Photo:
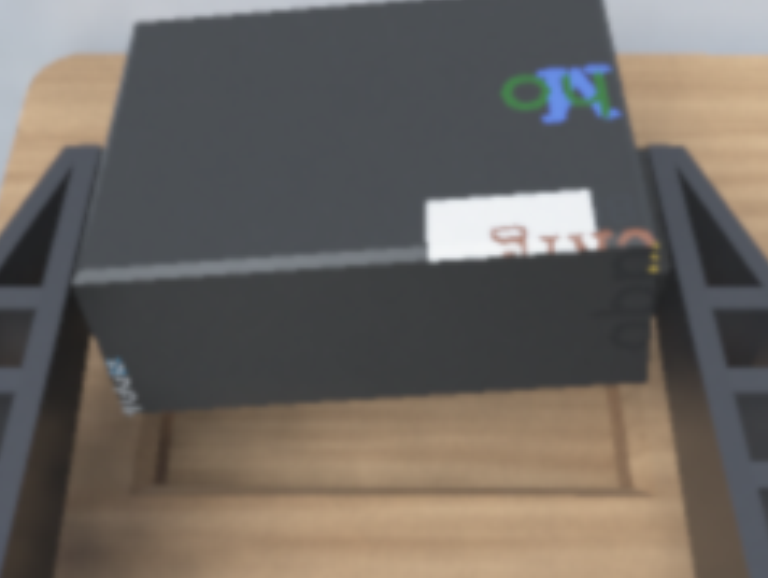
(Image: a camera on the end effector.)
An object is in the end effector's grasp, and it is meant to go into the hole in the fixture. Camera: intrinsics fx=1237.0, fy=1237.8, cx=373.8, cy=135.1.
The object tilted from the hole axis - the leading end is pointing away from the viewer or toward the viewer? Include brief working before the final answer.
Leading end at (383,259)
20 mm back along its center line: (363,128)
If it were straight, that would be at (384,139)
The difference has a component of 12.2 px away from the viewer
At about 7.37 px/mm, that's 12.2 / 7.37 = 1.7 mm
Its back end leans asin(1.7 / 20) = 5° that way, so its leading end points toward the viewer
Final answer: Toward
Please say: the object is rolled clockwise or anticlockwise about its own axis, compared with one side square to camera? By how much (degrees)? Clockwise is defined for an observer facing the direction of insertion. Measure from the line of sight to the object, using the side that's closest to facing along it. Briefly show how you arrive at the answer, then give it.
Across its leading end, its midline runs from (160,275) to (612,244)
Square to the camera, that would run from (158,294) to (607,224)
So it's rolled about 7° clockwise
Final answer: 7 degrees clockwise
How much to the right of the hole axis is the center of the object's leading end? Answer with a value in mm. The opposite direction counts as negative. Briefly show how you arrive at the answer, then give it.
Leading end at (383,259), hole at (392,327)
Gap along the axis ≈ 14.2 mm
Pushed straight in, it lands at (382,330)
Its miss has a component of 9.4 px to the left
Scale that way ≈ 8.31 px/mm
Offset = 9.4 / 8.31 = 1.1 mm
Final answer: -1.1
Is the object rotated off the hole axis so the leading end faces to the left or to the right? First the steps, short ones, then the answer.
Leading end at (383,259)
20 mm back along its center line: (363,128)
If it were straight, that would be at (384,139)
The difference has a component of 21.8 px to the left
At about 9.97 px/mm, that's 21.8 / 9.97 = 2.2 mm
Its back end leans asin(2.2 / 20) = 6° that way, so its leading end points to the right
Final answer: Right
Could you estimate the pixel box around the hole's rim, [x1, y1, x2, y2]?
[150, 200, 636, 479]
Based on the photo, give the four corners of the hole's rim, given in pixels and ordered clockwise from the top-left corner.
(188,200), (594,201), (636,479), (150,477)
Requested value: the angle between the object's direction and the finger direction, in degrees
95
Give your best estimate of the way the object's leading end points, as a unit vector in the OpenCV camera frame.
[0.11, 0.73, 0.68]
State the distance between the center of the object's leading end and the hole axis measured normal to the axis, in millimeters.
1.2
